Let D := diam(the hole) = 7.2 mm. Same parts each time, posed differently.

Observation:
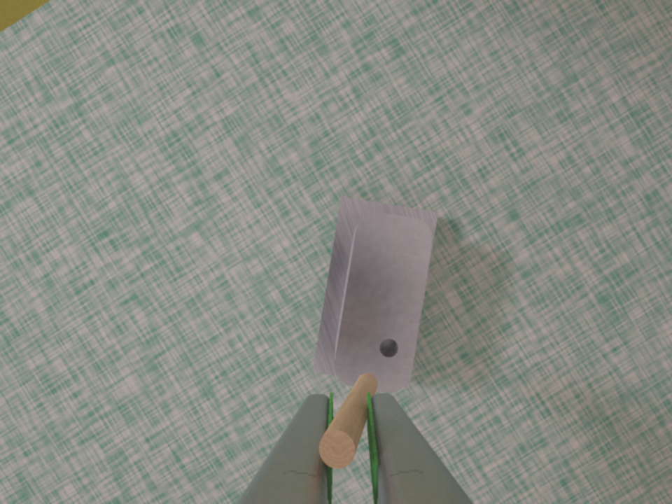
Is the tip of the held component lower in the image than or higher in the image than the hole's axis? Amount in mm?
lower, 2.8 mm

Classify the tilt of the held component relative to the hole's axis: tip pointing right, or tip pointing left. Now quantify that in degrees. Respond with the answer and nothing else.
right, 8.8°

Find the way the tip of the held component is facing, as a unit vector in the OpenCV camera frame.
[0.17, 0.11, 0.98]

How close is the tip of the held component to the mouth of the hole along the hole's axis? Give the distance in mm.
Hard to tell when looking along the axis: roughly 25 to 43 mm. A look from the side would settle it.

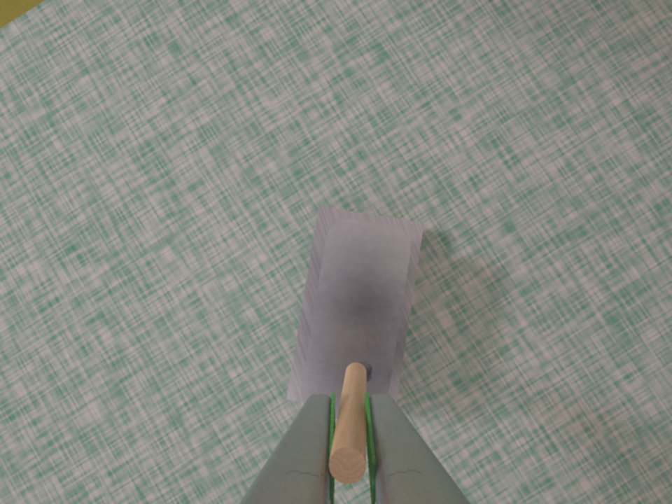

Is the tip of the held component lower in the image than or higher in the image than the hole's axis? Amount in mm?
higher, 3.3 mm

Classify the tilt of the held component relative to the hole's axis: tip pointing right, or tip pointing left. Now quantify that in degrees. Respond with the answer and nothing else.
right, 1.8°

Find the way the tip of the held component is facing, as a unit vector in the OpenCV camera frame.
[0.07, 0.00, 1.00]

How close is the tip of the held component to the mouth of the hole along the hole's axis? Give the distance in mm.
Hard to tell when looking along the axis: roughly 7 to 23 mm. A look from the side would settle it.

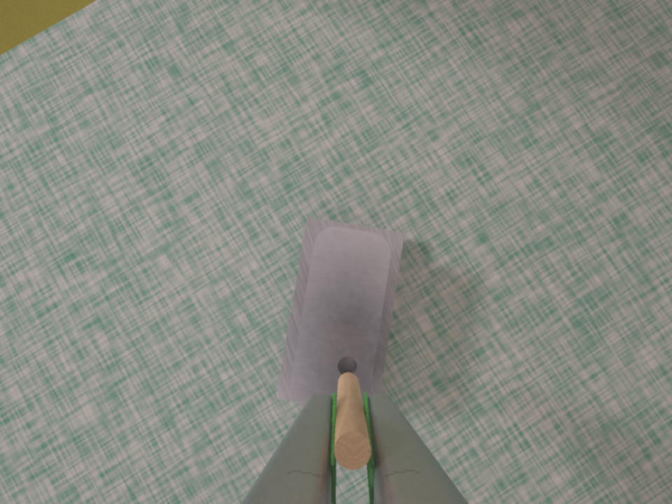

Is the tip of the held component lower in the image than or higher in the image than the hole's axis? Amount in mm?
lower, 0.4 mm

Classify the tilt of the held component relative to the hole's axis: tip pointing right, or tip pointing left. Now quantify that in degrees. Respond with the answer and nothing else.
right, 0.1°

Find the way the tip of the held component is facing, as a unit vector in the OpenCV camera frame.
[0.02, 0.11, 0.99]

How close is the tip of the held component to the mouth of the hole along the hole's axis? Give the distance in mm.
Hard to tell when looking along the axis: roughly 18 to 35 mm. A look from the side would settle it.

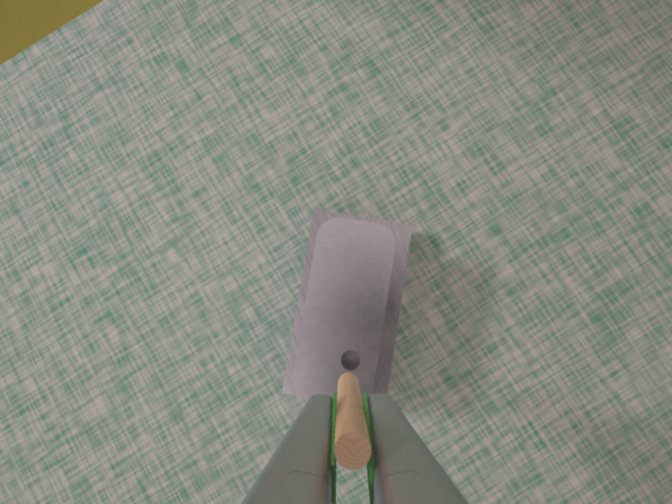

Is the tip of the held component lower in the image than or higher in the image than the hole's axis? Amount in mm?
lower, 3.2 mm

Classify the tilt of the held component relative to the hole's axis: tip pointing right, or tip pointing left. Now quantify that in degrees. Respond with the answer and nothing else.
left, 2.7°

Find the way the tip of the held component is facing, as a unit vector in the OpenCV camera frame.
[0.02, 0.11, 0.99]

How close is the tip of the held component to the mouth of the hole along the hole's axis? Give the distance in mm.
Hard to tell when looking along the axis: roughly 15 to 31 mm. A look from the side would settle it.

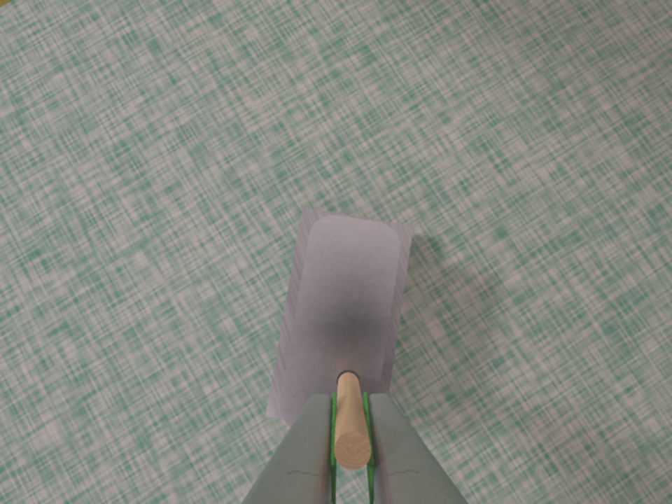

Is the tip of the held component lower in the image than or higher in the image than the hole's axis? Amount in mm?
0.0 mm

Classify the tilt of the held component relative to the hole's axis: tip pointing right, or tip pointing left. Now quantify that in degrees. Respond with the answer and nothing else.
right, 0.2°

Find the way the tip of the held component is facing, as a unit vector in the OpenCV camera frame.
[0.02, 0.11, 0.99]

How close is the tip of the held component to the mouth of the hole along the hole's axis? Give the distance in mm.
Hard to tell when looking along the axis: roughly 0 to 9 mm. A look from the side would settle it.

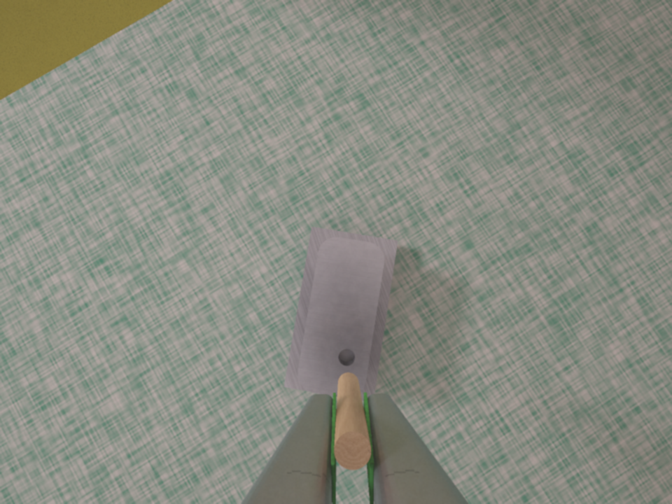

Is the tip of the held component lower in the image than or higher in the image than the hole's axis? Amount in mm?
0.0 mm

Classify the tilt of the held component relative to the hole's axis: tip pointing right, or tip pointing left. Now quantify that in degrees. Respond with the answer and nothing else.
0.0°

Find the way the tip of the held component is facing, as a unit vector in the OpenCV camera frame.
[0.02, 0.11, 0.99]

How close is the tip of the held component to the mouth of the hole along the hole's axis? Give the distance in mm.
Hard to tell when looking along the axis: roughly 43 to 62 mm. A look from the side would settle it.
